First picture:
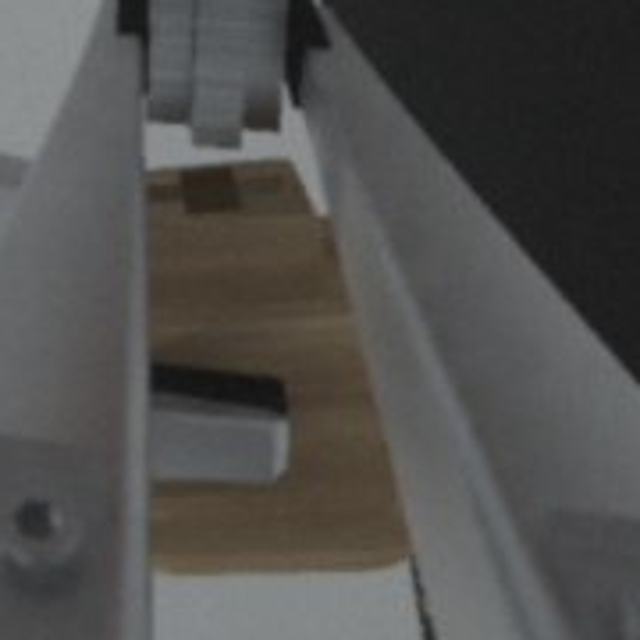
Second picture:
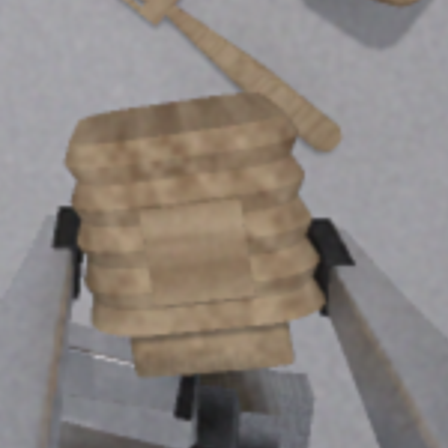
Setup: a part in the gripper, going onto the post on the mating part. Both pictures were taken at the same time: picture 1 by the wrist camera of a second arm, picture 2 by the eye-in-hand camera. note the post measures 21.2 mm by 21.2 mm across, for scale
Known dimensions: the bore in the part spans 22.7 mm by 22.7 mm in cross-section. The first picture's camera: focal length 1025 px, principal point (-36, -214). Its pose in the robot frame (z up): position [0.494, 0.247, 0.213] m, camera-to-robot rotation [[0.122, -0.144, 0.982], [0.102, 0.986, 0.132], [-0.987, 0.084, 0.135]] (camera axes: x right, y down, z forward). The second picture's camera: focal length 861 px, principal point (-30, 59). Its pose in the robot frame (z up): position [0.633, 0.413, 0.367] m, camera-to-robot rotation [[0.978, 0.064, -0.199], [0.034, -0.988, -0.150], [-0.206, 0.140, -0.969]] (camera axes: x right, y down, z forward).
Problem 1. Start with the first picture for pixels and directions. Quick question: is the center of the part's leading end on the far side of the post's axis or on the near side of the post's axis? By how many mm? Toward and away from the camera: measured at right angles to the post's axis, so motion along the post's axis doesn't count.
near side, 9 mm
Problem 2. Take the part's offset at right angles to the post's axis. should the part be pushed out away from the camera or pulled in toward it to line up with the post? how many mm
pushed out away from the camera, 9 mm
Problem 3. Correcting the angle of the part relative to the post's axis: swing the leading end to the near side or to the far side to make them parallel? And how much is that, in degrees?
near side, 12 degrees
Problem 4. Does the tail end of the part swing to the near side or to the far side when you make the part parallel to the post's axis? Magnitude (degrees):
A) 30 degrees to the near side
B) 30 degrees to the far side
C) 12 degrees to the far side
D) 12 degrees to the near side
C
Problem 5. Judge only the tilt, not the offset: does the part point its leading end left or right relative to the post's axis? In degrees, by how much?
left, 11 degrees
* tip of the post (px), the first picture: (210, 117)
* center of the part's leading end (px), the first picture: (210, 189)
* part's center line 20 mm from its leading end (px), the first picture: (230, 321)
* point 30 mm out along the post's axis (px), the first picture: (203, 283)
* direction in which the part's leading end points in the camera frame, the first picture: [-0.13, -0.99, 0.10]
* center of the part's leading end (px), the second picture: (208, 341)
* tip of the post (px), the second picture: (254, 379)
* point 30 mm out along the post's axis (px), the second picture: (269, 240)
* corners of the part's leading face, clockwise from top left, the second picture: (135, 322), (271, 308), (297, 365), (135, 379)
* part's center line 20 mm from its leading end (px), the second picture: (191, 241)
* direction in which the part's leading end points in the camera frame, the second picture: [0.17, 0.98, 0.04]
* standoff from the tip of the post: 8 mm
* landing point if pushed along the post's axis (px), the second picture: (205, 375)
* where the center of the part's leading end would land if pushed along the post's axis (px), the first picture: (212, 144)
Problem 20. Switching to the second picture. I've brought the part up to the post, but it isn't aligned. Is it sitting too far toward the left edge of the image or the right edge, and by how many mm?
The left edge, 9 mm
